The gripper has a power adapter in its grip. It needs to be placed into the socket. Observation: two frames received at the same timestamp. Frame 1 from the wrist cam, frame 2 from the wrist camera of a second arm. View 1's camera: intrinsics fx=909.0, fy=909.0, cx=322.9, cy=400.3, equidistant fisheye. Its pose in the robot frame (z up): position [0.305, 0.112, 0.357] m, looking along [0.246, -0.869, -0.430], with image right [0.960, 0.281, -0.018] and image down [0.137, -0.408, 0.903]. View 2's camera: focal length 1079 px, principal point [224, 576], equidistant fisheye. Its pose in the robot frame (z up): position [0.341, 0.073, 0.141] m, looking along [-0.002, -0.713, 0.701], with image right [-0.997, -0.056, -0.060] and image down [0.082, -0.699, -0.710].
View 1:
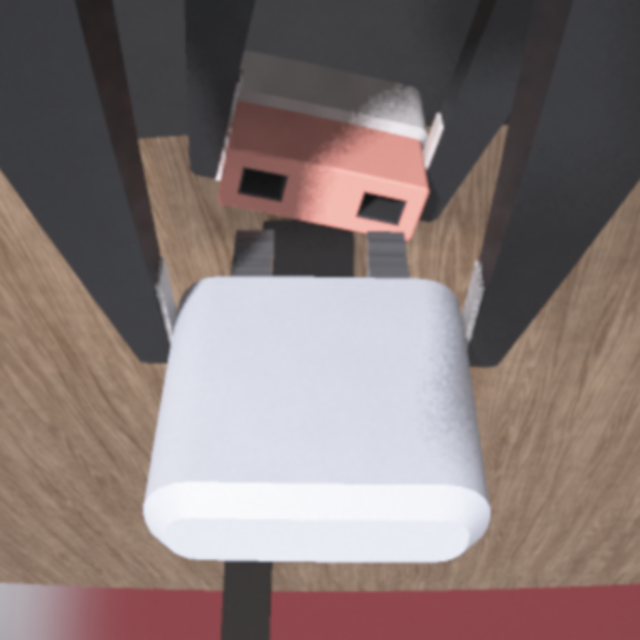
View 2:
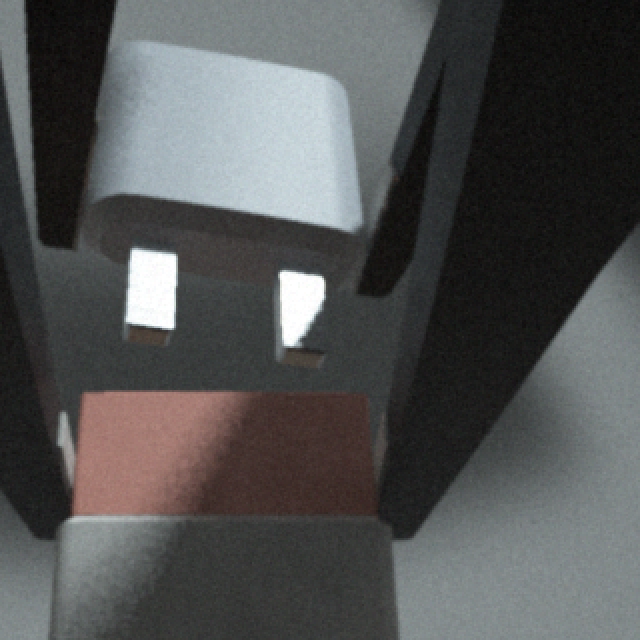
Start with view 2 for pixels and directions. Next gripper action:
Twist the power adapter 13.1 deg clockwise, as seen from its tail end. Then guide it straight in.
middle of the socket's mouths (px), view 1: [322, 196]
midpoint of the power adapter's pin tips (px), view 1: [320, 237]
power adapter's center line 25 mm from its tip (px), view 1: [319, 336]
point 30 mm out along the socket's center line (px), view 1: [321, 303]
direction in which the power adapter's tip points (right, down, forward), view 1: [0.00, -0.72, 0.69]
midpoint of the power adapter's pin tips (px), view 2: [225, 347]
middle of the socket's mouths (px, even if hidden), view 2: [223, 418]
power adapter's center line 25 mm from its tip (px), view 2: [225, 222]
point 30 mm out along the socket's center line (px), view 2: [223, 253]
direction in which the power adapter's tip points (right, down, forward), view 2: [0.00, 0.89, -0.45]
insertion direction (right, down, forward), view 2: [0.00, 0.89, -0.45]
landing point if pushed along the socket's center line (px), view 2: [225, 419]
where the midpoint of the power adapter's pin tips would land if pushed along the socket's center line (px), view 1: [320, 198]
